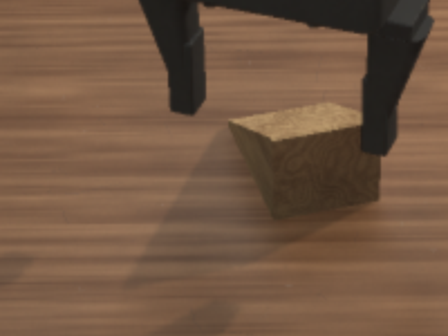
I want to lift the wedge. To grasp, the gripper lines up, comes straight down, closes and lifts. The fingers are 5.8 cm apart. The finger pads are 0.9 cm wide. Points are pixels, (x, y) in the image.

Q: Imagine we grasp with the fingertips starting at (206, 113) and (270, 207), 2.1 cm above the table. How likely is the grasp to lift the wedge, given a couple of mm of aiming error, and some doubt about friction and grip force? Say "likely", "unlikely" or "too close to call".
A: unlikely
